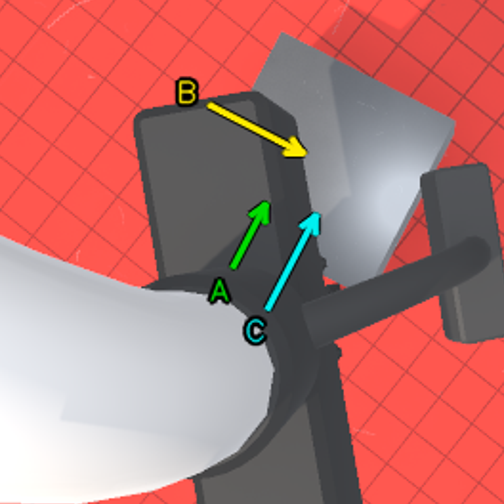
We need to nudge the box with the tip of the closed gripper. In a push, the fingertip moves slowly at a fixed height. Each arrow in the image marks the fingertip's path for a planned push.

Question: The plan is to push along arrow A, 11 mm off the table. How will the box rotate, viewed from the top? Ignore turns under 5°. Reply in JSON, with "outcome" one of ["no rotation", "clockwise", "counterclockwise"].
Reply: {"outcome": "clockwise"}
